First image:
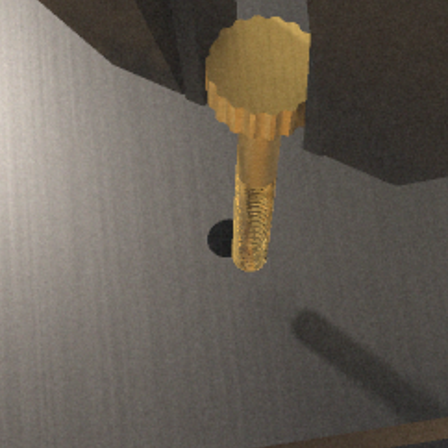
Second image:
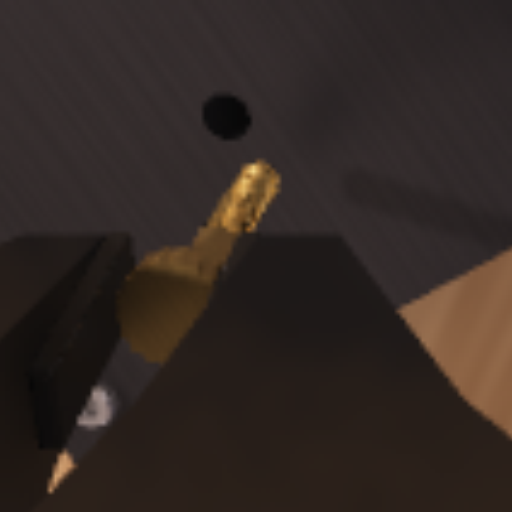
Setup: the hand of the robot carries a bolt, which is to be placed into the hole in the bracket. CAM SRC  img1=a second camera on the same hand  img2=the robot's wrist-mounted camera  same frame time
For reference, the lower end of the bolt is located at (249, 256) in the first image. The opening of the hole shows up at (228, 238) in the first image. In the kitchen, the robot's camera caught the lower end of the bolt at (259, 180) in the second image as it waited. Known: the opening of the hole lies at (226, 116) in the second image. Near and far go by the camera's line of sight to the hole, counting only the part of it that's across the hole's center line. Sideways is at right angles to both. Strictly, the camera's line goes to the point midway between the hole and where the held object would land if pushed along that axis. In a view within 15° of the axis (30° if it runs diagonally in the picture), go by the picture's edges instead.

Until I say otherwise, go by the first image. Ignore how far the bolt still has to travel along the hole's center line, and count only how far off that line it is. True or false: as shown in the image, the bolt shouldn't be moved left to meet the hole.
False
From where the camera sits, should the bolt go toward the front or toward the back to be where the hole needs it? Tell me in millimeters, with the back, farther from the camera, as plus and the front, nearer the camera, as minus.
+5 mm
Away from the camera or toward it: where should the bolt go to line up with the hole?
Away from it
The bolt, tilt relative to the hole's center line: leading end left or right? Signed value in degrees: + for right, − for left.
-11
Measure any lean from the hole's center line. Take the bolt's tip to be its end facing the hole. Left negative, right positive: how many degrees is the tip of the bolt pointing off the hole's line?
-11°
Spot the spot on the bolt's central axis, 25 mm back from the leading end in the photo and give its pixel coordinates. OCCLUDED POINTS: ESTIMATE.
(263, 81)
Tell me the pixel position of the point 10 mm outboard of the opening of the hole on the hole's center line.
(206, 184)
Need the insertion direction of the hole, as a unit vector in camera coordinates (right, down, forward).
[0.14, 0.34, 0.93]
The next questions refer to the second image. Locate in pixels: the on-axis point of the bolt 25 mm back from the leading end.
(178, 304)
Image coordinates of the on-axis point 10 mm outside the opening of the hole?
(173, 167)
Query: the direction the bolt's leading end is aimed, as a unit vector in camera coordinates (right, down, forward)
[0.00, -0.28, 0.96]
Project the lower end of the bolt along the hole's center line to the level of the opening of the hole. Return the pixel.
(284, 154)
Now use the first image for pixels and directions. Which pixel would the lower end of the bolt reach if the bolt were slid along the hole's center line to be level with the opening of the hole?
(258, 281)
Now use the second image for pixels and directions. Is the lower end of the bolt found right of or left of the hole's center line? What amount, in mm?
Right, 5 mm
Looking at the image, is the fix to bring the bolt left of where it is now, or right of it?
The fix is to bring it left.
